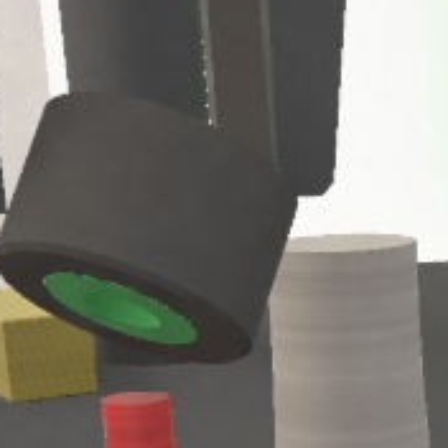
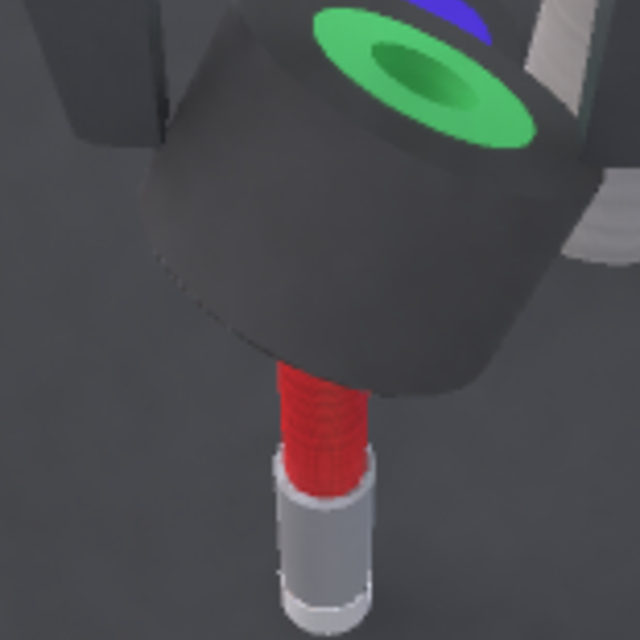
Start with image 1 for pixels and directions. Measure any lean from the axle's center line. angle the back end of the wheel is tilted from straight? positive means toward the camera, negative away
-26°
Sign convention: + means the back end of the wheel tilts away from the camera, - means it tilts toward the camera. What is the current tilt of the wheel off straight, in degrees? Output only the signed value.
+26
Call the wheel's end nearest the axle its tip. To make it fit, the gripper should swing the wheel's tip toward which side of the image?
Right
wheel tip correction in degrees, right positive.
23
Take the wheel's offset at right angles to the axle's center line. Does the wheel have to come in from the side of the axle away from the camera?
No
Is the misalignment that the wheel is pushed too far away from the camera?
No
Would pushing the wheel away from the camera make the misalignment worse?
No
